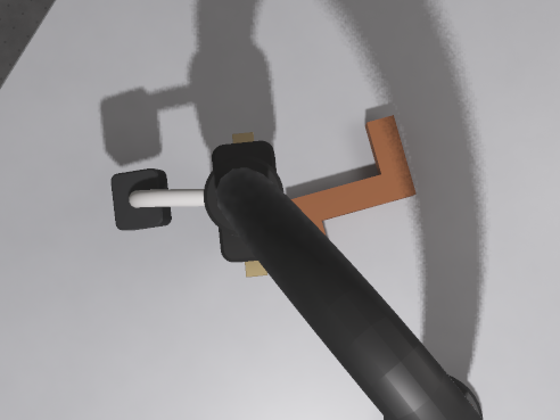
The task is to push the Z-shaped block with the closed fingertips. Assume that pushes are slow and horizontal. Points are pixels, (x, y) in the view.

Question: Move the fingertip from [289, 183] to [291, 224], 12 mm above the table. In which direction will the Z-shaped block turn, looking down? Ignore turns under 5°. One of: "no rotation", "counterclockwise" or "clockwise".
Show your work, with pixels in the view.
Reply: In the view, it goes mostly down.
The center of mass is at [350, 198].
The push's line passes left of the center of mass.
Pushing down, left of the center of mass, turns it counterclockwise.
Answer: counterclockwise
